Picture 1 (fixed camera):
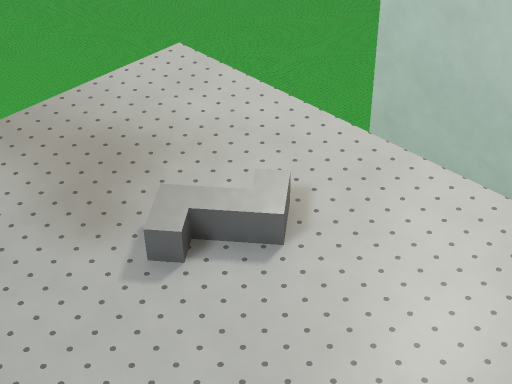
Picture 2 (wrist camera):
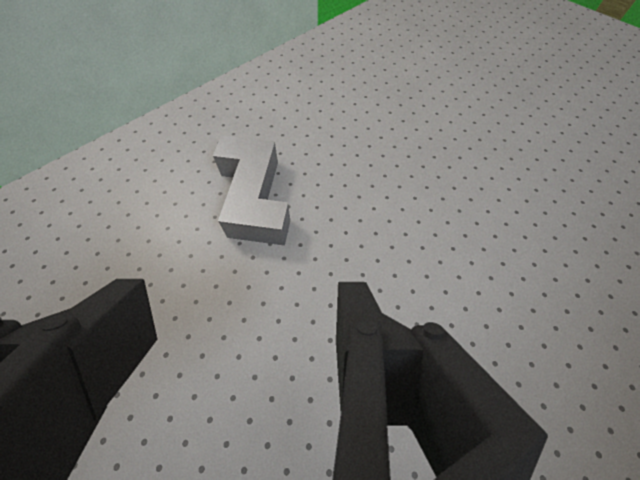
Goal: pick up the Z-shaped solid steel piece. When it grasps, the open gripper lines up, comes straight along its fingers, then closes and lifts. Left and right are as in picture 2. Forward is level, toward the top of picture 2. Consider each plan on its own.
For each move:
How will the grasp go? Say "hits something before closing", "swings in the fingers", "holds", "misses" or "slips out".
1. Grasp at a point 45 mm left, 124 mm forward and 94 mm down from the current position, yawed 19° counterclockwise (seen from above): slips out
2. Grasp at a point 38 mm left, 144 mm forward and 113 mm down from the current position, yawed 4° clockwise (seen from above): hits something before closing
